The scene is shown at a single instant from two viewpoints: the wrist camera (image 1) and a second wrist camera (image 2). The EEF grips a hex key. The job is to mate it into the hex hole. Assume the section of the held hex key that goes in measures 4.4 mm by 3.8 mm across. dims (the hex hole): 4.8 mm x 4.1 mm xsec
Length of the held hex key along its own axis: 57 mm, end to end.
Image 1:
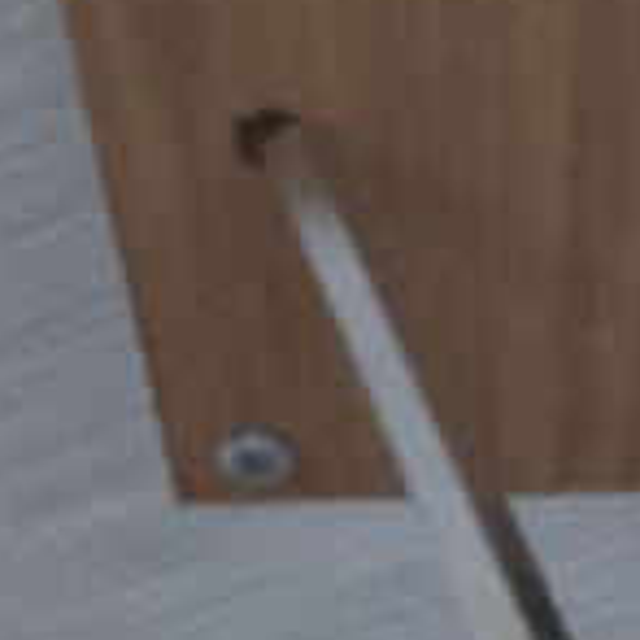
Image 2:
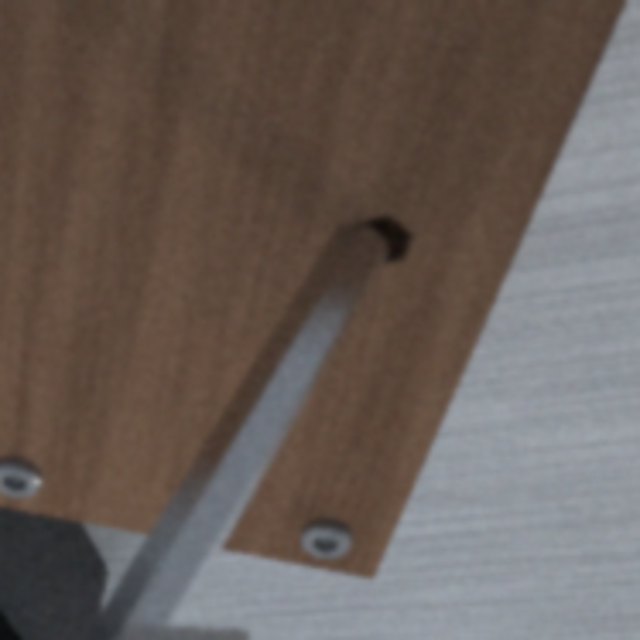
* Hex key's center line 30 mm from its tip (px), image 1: [504, 599]
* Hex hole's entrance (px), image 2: [380, 241]

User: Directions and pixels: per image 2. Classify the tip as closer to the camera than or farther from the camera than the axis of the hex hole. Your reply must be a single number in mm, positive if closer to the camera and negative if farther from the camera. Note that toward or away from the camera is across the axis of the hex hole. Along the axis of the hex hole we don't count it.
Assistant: 0.1
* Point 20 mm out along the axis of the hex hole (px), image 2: [351, 468]
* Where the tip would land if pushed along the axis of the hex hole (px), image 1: [299, 141]

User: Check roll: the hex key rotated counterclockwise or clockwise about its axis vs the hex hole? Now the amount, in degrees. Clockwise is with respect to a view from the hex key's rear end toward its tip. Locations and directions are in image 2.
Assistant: Counterclockwise, 4 degrees

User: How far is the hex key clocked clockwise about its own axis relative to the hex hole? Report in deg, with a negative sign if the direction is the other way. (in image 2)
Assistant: -4
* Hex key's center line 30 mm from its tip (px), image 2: [176, 556]

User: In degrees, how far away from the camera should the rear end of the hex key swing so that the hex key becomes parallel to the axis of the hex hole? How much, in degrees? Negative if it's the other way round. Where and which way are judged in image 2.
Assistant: 2

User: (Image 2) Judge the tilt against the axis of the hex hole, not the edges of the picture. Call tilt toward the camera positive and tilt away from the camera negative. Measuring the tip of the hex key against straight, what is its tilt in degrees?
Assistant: -2°
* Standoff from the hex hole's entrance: 0.6 mm
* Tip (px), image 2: [361, 245]
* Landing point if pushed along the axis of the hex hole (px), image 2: [362, 238]
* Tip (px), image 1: [299, 150]

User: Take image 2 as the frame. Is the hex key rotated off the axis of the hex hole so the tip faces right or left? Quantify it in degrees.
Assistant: Right, 17 degrees

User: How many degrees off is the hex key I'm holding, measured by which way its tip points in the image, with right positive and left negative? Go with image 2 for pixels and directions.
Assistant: 17°
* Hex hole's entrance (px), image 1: [275, 142]
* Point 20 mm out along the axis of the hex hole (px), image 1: [282, 447]
